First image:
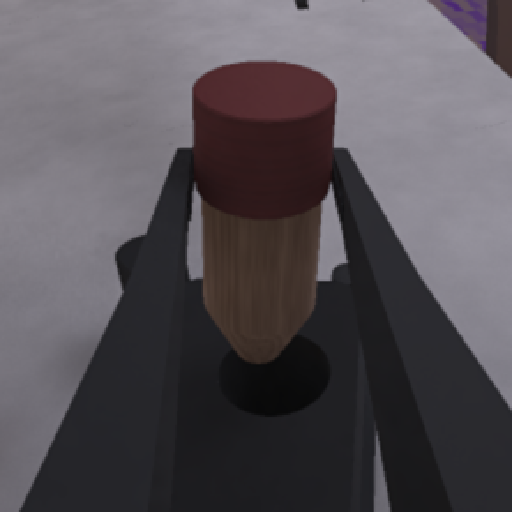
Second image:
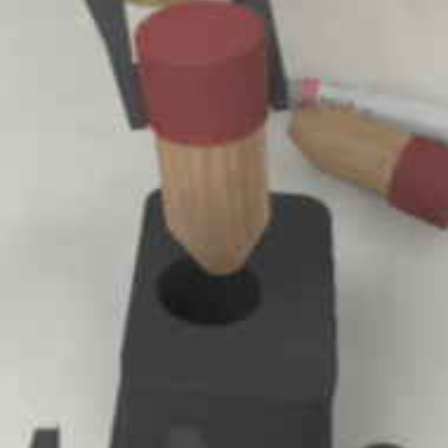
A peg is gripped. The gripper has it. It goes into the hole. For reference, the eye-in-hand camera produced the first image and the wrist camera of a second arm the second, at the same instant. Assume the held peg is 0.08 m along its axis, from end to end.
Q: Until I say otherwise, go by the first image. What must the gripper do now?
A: Swing the peg's back end 7° to the left, pivoting on its tip. Move the peg 3.7 mm to the right. Then push it straight in.
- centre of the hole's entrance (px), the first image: (273, 371)
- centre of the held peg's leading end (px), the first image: (258, 346)
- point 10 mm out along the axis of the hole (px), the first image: (270, 346)
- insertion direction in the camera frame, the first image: [0.12, 0.86, 0.50]
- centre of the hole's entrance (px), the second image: (208, 289)
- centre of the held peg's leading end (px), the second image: (222, 260)
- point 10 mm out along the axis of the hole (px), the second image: (210, 264)
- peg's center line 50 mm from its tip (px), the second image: (209, 125)
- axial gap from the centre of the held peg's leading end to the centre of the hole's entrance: 11.0 mm
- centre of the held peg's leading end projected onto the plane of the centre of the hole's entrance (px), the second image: (220, 286)
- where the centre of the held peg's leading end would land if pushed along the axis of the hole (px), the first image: (261, 374)

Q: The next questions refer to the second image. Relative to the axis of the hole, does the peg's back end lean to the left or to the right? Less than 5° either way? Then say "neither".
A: left

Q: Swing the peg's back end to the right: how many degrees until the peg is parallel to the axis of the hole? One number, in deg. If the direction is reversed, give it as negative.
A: 6
